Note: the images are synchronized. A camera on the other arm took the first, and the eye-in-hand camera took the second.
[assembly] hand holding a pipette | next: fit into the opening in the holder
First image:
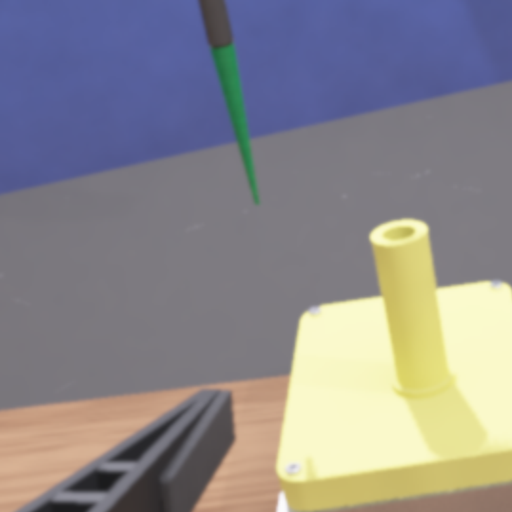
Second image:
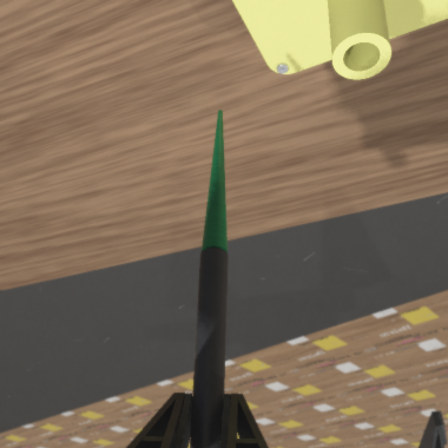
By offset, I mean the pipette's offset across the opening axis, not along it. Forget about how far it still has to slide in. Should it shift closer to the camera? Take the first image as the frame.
Yes

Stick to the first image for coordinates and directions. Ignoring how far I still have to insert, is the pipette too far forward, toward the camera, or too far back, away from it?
It's too far back.

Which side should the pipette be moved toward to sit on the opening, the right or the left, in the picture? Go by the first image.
right

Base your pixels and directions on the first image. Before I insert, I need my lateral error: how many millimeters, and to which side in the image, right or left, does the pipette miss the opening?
41.9 mm, left

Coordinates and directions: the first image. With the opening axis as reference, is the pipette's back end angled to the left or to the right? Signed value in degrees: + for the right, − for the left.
0
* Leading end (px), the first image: [257, 204]
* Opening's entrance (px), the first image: [399, 232]
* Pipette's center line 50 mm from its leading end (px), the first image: [223, 53]
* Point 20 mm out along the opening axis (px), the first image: [389, 175]
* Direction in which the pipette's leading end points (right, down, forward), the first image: [0.11, 0.91, 0.40]
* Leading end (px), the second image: [220, 111]
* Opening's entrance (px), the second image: [361, 57]
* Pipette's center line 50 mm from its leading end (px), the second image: [214, 244]
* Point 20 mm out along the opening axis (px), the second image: [366, 104]
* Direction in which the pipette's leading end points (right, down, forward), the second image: [0.03, -0.87, 0.49]
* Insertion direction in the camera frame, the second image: [0.03, -0.87, 0.49]
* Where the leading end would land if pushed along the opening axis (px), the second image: [221, 82]
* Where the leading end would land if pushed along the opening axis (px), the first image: [265, 239]
